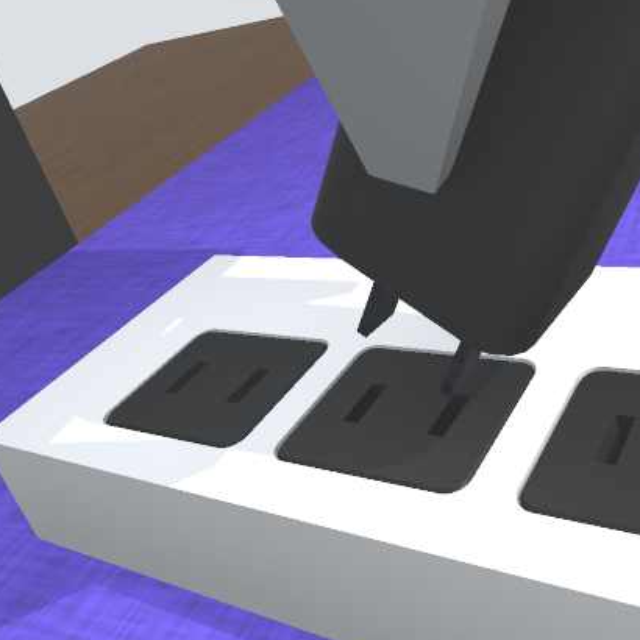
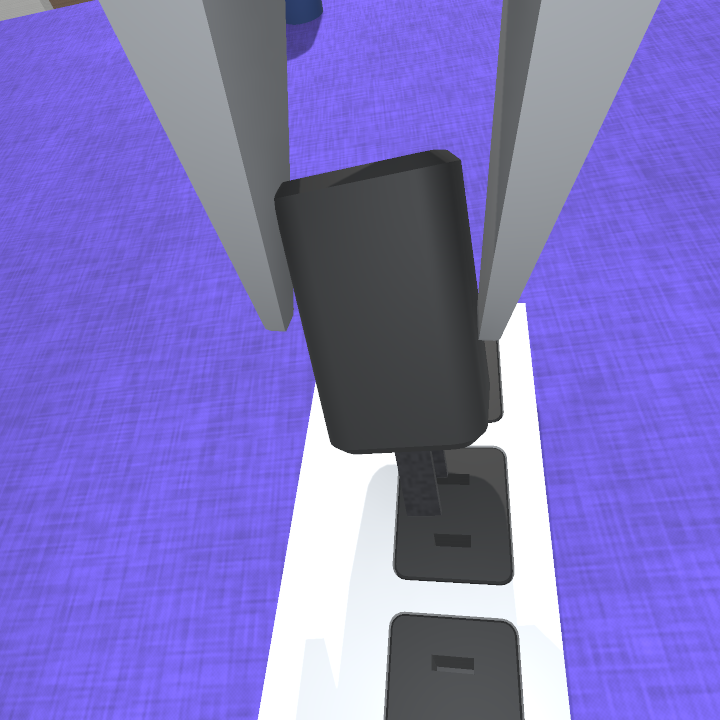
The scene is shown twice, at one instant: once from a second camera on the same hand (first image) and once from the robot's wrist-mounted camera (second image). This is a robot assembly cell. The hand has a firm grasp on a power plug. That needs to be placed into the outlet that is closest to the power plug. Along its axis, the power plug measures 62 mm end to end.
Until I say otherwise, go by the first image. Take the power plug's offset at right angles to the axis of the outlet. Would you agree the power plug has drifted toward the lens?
No

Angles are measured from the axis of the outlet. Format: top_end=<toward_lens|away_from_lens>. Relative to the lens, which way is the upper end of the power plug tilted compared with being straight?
top_end=toward_lens

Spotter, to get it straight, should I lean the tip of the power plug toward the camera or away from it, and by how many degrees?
Toward the camera, 20°

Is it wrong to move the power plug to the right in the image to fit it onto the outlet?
Yes

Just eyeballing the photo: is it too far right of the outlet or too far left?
It's too far right.

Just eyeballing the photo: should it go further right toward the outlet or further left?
It should go further left.

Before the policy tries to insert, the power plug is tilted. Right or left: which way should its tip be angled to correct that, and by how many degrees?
Right, 29 degrees

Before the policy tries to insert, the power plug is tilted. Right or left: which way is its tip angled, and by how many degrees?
Left, 29 degrees

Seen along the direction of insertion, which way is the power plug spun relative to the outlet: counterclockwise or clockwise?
It's spun clockwise.

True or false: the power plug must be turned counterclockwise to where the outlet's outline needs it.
True

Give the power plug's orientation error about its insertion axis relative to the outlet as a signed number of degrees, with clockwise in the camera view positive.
2°
